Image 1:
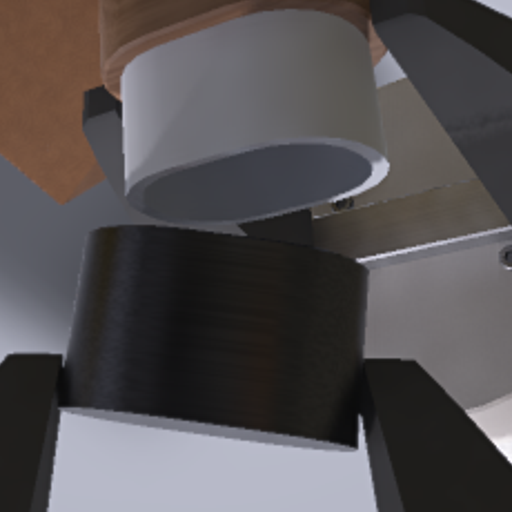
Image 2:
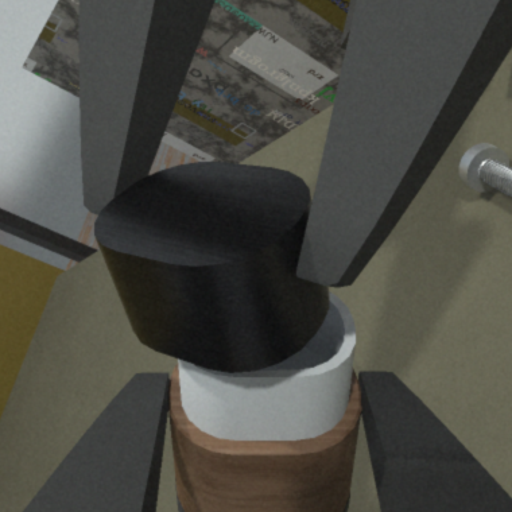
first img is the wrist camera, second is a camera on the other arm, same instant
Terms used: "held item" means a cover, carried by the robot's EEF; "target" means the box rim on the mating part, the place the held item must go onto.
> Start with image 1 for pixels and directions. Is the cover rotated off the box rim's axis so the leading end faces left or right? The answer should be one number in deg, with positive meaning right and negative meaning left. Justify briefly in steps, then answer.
Leading end at [225, 258]
20 mm back along its center line: [209, 399]
If it were straight, that would be at [238, 398]
The difference has a component of 28.7 px left
At about 7.18 px/mm, that's 28.7 / 7.18 = 4.0 mm
Its back end leans asin(4.0 / 20) = 12° that way, so its leading end points right
So: 12
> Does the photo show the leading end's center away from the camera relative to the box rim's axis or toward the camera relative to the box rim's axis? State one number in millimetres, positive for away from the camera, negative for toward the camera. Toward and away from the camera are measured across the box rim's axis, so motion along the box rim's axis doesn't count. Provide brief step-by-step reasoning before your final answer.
Image 1: leading end at [225, 258], box rim at [255, 185]
Image 2: leading end at [228, 306], box rim at [265, 324]
Let g be the gap along the axis, d the offset away from image 1's camera, and s the offset to the right in image 1
s ≈ -5.4 mm
In image 1 it looks 10.1 mm out along the axis: 0.94 g + 0.34 d + 0.01 s = 10.1
In image 2 it looks 3.6 mm out along the axis: 0.72 g - 0.63 d - 0.29 s = 3.6
Solving: g = 8.5 mm, d = 6.5 mm
So: 6.5
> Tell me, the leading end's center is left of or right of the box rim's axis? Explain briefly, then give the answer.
Leading end at [225, 258], box rim at [255, 185]
Gap along the axis ≈ 8.4 mm
Pushed straight on, it lands at [221, 203]
Its miss has a component of 36.2 px left
Scale that way ≈ 6.76 px/mm
Offset = 36.2 / 6.76 = 5.4 mm
So: Left
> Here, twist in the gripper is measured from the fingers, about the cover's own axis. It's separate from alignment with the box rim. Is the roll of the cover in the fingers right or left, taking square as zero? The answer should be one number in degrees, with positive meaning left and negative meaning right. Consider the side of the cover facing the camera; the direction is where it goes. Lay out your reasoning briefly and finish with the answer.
Across its leading end, its midline runs from [86, 239] to [366, 276]
Square in the fingers, that would run from [86, 239] to [367, 276]
So it's rolled about 0°
So: 0
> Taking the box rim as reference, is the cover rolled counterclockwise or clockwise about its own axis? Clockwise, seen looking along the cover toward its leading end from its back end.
Clockwise
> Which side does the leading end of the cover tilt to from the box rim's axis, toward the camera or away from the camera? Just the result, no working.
Toward
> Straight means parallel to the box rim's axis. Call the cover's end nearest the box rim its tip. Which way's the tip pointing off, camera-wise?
Toward the camera.
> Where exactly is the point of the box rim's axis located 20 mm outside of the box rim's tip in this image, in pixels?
[270, 324]
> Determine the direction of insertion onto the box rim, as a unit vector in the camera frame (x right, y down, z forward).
[-0.06, -0.89, 0.45]
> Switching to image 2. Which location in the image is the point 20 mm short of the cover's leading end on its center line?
[204, 224]
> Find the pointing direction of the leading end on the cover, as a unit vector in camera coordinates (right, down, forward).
[0.21, 0.85, 0.48]
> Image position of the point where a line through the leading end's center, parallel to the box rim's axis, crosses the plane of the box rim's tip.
[228, 336]
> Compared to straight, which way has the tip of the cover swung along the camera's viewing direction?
Toward the camera
